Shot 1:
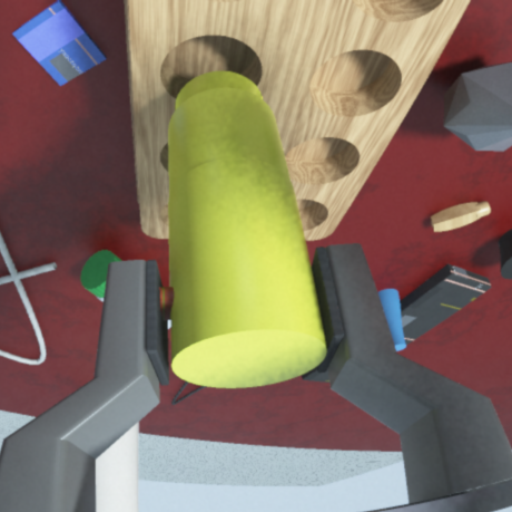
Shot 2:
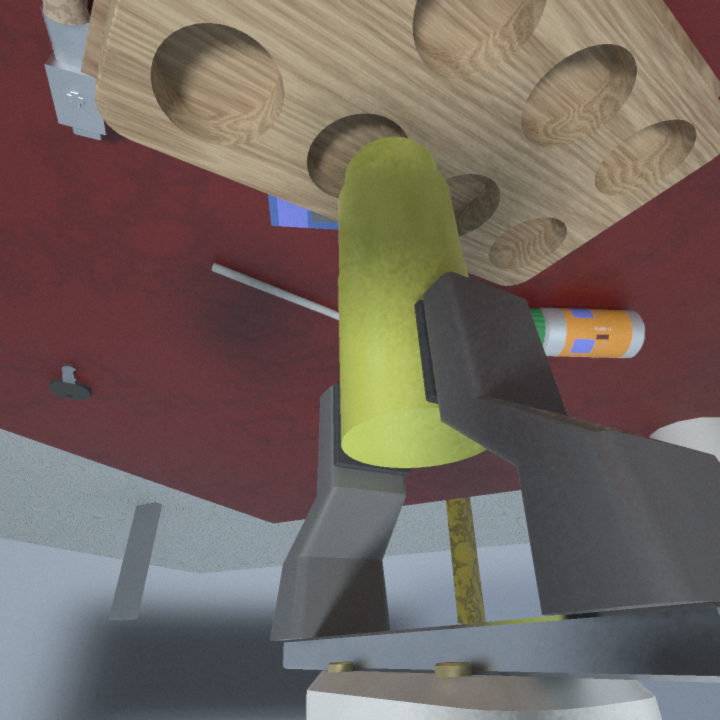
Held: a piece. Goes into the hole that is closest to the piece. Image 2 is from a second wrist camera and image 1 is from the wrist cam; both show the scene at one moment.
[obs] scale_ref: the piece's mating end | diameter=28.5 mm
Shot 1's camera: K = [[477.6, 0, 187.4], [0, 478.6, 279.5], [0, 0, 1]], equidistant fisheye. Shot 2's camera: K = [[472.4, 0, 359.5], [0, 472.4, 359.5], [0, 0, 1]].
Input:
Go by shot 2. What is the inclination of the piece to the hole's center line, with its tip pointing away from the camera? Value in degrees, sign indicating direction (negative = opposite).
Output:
7
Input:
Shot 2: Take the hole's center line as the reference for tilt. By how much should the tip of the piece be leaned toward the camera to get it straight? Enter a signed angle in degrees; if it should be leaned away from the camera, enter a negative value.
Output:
7°
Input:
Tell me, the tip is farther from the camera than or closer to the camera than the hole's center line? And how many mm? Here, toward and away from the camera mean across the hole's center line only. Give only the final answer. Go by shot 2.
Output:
4.8 mm farther
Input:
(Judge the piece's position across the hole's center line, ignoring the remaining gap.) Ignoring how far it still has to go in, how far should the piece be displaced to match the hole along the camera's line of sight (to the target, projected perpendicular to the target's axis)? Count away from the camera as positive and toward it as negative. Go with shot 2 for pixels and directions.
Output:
-4.8 mm
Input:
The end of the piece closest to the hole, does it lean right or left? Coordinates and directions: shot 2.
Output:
It leans right.
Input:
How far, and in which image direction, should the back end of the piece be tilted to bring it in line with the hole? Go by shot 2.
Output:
5° to the right
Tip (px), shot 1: (218, 104)
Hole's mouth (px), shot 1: (211, 74)
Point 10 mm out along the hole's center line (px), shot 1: (213, 96)
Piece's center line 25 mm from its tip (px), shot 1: (226, 158)
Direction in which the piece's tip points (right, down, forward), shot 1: [-0.04, -0.85, 0.52]
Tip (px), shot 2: (390, 176)
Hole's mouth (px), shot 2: (359, 160)
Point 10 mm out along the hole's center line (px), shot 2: (364, 184)
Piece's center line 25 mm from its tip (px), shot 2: (396, 234)
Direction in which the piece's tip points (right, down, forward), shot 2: [-0.04, -0.85, 0.52]
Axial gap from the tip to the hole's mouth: 4.9 mm
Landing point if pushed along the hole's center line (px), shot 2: (387, 165)
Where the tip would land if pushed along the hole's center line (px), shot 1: (218, 94)
